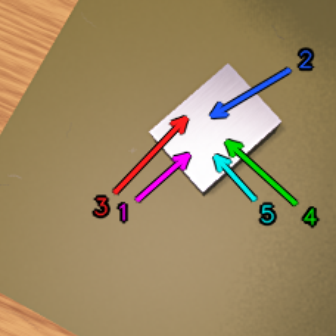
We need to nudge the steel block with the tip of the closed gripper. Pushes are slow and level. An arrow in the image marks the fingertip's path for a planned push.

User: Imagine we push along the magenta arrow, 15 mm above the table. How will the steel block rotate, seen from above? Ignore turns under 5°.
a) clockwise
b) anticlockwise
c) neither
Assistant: c
